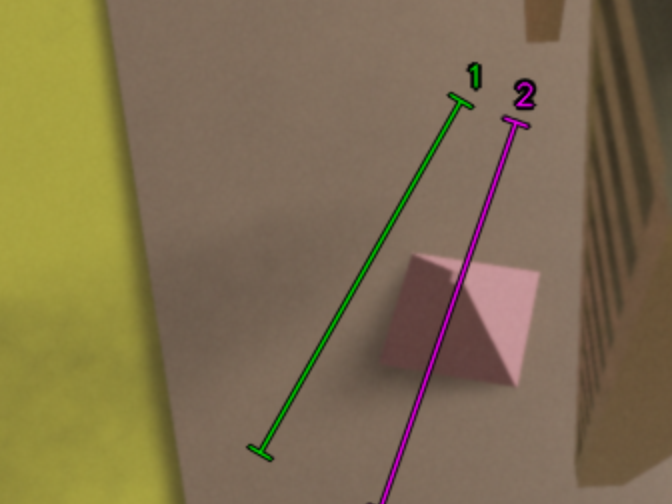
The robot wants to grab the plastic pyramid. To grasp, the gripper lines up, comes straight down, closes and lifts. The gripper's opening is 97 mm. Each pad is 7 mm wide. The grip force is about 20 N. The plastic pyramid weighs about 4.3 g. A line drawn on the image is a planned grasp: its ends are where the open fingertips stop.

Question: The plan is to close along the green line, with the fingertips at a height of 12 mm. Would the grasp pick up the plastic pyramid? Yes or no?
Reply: No
